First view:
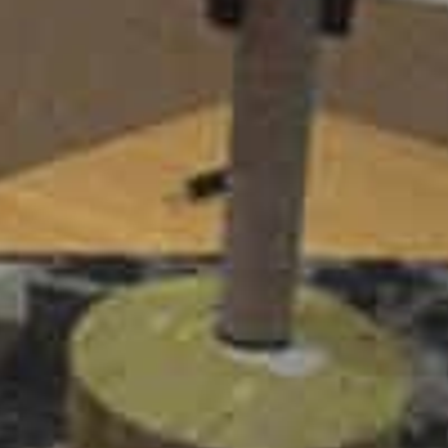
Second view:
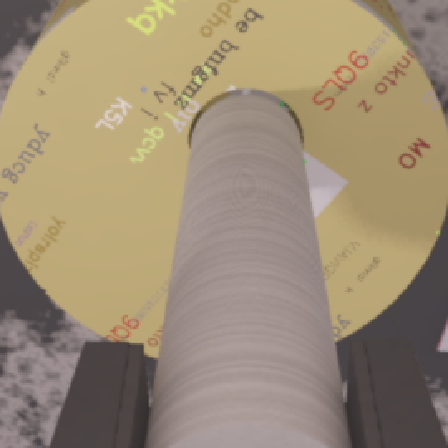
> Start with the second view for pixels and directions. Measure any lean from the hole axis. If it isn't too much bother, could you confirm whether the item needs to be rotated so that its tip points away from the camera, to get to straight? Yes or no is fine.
No

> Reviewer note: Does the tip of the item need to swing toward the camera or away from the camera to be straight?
The tip needs to swing 7° toward the camera.
